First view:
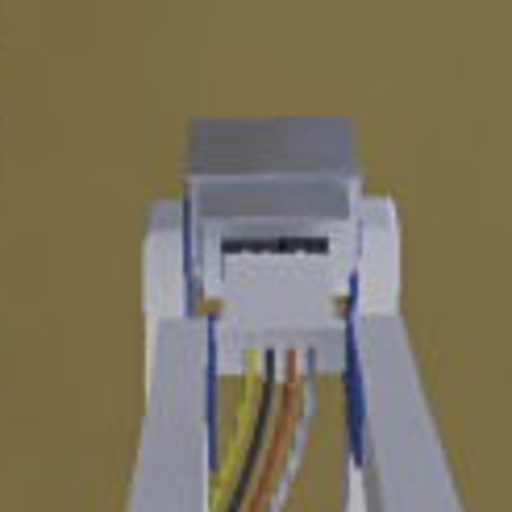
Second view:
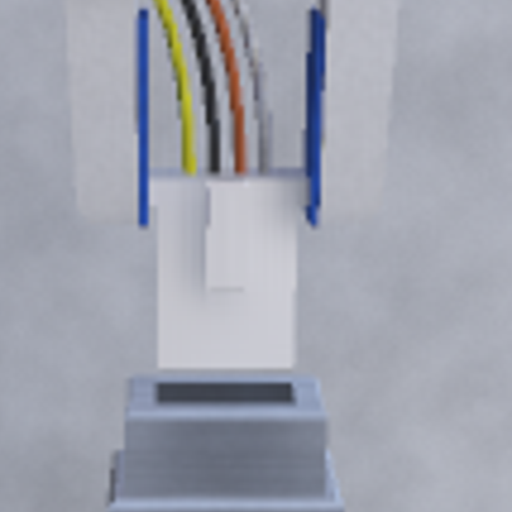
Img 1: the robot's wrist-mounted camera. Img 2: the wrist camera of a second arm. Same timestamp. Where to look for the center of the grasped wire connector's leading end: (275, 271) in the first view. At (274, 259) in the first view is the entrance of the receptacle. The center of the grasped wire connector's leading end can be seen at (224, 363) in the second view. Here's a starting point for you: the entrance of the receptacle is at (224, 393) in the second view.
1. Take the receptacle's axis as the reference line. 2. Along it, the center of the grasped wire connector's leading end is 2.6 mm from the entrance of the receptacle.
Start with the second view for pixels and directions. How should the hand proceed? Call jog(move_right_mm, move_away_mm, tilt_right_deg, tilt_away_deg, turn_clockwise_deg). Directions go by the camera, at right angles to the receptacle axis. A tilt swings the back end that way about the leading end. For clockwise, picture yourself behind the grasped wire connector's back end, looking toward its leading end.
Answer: jog(0.0, 0.0, 0, 0, 0)

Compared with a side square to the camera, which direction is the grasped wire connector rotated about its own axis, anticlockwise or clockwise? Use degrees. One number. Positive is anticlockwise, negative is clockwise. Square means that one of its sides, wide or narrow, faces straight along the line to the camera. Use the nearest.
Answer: 2
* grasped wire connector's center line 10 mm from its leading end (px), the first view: (278, 320)
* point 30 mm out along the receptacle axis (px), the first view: (284, 423)
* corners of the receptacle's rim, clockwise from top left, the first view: (220, 239), (328, 237), (327, 279), (221, 280)
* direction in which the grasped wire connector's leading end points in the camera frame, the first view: [0.01, -0.50, 0.86]
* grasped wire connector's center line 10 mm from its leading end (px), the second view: (226, 245)
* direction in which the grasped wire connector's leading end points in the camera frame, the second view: [0.00, 0.92, 0.40]
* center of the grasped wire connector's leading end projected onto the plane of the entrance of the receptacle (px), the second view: (224, 393)
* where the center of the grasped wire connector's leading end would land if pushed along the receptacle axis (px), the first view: (274, 259)
